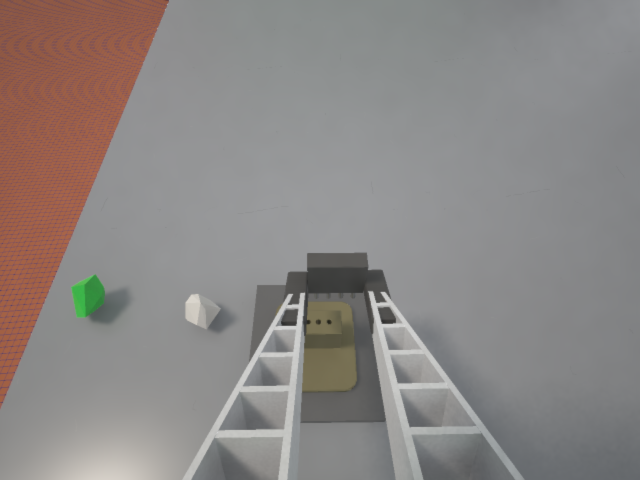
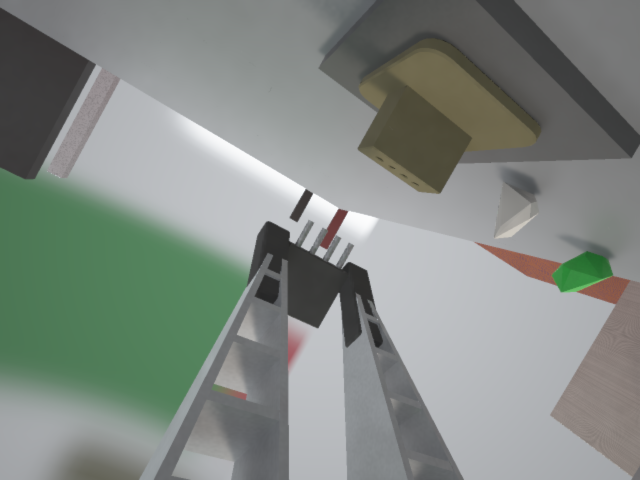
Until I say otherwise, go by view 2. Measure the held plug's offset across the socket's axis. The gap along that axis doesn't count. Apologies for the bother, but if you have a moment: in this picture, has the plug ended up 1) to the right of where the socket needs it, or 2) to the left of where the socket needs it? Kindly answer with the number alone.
2

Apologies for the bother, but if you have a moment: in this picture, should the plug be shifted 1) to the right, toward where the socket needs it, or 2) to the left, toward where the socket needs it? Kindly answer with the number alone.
1

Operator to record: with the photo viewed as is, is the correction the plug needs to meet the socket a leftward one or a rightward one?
Rightward

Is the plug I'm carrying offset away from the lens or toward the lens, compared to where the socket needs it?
It's offset toward the lens.
